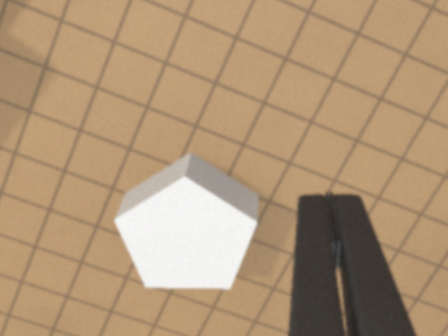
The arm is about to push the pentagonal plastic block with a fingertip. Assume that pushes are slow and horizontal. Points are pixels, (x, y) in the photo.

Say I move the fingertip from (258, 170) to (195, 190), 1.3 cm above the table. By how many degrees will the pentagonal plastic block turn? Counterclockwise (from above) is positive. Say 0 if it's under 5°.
20
